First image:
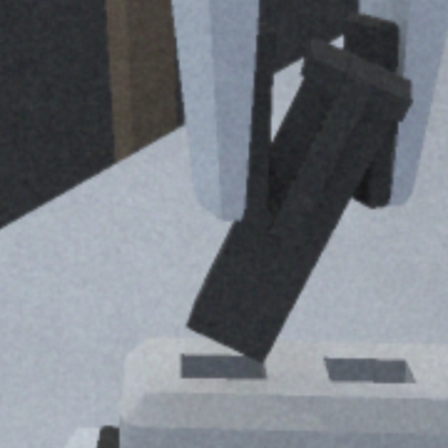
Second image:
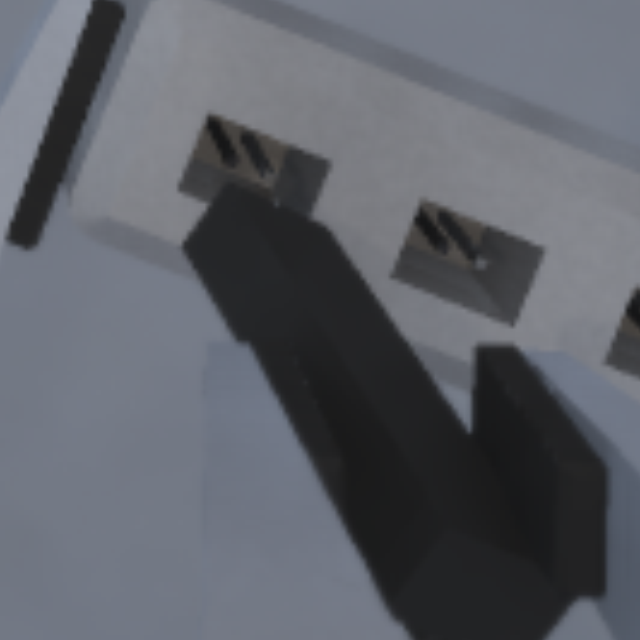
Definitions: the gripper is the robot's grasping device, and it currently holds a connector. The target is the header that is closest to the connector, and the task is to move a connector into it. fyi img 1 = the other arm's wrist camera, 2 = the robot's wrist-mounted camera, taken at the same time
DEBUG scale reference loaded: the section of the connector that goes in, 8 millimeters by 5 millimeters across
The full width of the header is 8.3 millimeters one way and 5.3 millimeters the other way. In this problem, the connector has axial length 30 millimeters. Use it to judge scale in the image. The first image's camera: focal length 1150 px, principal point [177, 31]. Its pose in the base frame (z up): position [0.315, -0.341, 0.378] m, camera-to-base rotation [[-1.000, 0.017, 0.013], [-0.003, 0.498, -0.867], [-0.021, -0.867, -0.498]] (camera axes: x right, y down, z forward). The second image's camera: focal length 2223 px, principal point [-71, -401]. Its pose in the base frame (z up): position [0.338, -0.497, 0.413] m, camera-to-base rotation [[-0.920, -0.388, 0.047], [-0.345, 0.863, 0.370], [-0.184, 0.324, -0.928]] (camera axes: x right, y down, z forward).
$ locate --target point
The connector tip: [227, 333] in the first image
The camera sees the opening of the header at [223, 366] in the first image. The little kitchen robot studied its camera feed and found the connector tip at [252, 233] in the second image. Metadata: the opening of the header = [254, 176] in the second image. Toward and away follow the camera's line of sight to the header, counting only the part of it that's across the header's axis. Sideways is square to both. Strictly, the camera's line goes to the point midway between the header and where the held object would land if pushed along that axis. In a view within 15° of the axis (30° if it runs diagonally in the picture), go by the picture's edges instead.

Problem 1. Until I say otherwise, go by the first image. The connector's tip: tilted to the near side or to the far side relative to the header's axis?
far side
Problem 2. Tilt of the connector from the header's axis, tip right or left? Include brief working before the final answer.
Tip at [227, 333]
20 mm back along its center line: [315, 160]
If it were straight, that would be at [234, 128]
The difference has a component of 80.1 px right
At about 11.03 px/mm, that's 80.1 / 11.03 = 7.3 mm
Its back end leans asin(7.3 / 20) = 21° that way, so its tip points left
Answer: left
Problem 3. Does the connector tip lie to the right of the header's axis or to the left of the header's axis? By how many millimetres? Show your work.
Tip at [227, 333], header at [223, 366]
Gap along the axis ≈ 4.5 mm
Pushed straight in, it lands at [225, 377]
Its miss has a component of 3.0 px right
Scale that way ≈ 10.34 px/mm
Offset = 3.0 / 10.34 = 0.3 mm
Answer: right, 0.3 mm
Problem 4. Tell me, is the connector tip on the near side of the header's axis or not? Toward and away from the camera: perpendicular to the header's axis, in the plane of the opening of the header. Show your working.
The first image: tip at [227, 333], header at [223, 366]
The second image: tip at [252, 233], header at [254, 176]
Let g be the gap along the axis, d the offset away from the first image's camera, and s the offset to the right in the first image
s ≈ 0.3 mm
In the first image it looks 3.1 mm out along the axis: 0.91 g + 0.42 d = 3.1
In the second image it looks -1.7 mm across the axis (right is positive): 0.81 d + 0.59 s = -1.7
Solving: g = 4.5 mm, d = -2.3 mm
Answer: yes
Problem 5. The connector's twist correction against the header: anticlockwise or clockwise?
The twist correction is anticlockwise.
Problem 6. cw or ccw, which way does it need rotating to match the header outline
ccw
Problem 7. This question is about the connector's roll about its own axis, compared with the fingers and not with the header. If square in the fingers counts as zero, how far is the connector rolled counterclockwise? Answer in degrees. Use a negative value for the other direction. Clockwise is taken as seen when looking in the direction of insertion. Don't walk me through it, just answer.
-32
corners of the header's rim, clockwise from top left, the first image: [180, 353], [263, 356], [267, 379], [180, 377]
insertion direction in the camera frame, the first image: [-0.03, 0.99, 0.15]
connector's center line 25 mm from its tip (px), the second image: [441, 530]
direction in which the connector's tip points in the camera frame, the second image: [-0.24, -0.33, 0.91]
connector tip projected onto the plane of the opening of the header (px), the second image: [242, 212]
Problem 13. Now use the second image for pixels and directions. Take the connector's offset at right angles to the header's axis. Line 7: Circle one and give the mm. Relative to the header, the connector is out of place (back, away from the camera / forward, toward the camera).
Back, away from the camera, 1.6 mm
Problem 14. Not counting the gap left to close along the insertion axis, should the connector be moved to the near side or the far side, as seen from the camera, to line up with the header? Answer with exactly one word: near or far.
near
